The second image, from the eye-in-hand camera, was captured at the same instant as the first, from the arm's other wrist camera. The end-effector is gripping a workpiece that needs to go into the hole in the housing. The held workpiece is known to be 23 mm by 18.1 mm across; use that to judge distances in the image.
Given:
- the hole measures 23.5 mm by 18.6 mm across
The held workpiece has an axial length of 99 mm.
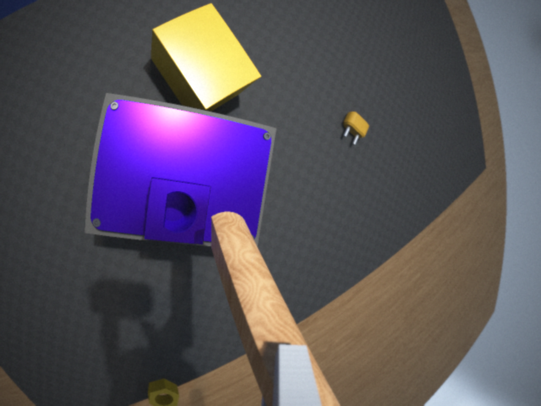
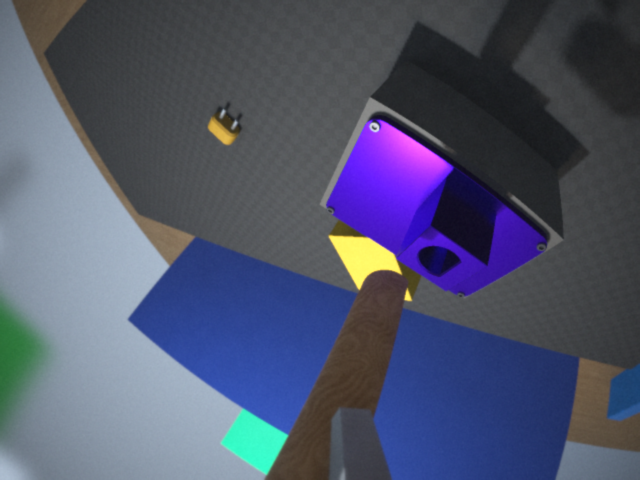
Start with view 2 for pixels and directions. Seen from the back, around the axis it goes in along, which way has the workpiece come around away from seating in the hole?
Counterclockwise
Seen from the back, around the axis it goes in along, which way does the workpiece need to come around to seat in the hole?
Clockwise
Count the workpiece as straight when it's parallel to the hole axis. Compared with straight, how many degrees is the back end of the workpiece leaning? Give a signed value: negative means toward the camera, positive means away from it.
-25°
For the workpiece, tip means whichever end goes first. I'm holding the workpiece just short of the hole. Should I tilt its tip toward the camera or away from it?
Toward the camera.
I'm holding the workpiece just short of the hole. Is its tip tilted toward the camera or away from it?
Away from the camera.
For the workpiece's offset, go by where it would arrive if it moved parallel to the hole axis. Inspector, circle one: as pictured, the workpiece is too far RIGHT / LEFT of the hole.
Left
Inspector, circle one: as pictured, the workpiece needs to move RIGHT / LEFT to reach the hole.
Right
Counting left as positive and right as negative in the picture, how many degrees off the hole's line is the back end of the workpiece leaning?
-6°
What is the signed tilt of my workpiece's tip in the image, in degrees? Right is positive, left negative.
-6°
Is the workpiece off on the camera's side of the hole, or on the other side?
the camera's side
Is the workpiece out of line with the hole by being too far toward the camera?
Yes
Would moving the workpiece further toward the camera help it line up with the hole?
No
